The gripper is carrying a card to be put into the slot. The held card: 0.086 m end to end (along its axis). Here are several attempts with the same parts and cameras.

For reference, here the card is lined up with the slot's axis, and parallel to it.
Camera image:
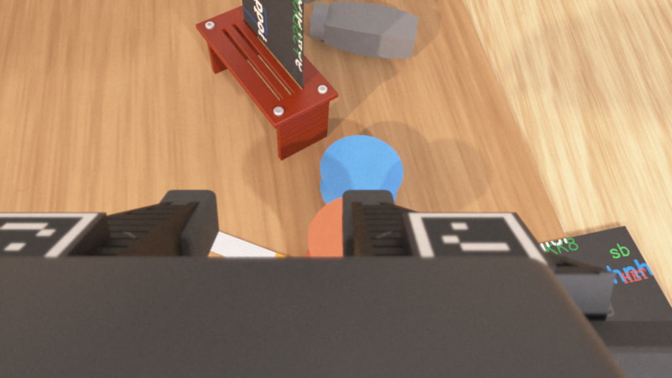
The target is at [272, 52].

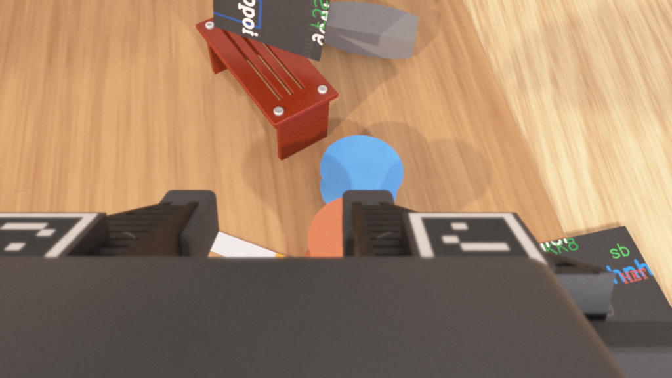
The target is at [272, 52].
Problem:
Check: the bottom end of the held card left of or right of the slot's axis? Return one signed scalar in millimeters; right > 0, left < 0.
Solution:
-3

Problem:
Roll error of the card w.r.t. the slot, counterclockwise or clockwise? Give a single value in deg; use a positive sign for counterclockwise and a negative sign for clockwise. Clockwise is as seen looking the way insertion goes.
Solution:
37
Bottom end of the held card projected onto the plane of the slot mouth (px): [267, 56]

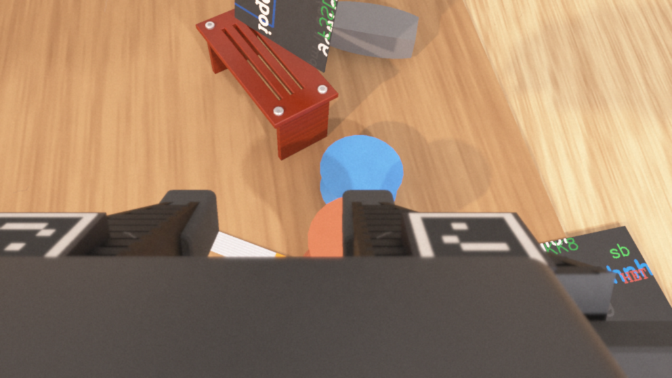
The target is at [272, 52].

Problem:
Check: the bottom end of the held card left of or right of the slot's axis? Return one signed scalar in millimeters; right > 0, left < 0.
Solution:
3

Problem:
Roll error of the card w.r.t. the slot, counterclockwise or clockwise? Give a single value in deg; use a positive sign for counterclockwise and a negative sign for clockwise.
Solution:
19
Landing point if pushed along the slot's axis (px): [279, 60]

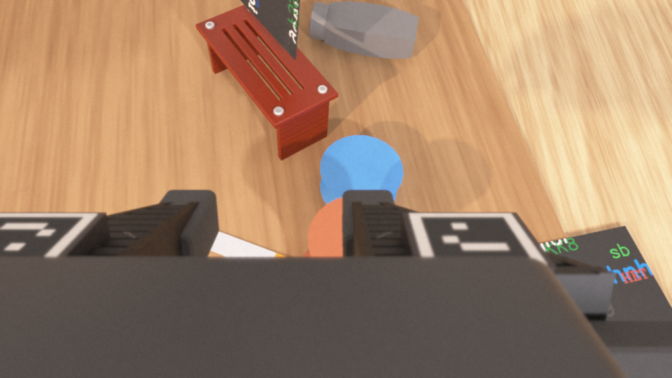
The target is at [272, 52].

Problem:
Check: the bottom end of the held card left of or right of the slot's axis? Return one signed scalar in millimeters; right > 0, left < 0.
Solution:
-4

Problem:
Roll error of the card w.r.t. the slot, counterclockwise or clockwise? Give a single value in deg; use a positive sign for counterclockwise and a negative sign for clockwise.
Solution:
2
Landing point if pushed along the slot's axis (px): [264, 40]
